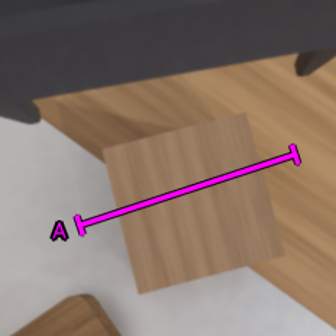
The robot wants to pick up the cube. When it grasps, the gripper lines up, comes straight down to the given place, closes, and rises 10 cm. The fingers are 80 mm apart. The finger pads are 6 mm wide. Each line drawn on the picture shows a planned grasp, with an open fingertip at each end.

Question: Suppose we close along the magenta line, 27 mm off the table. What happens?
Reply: It's held firmly, and lifts cleanly.
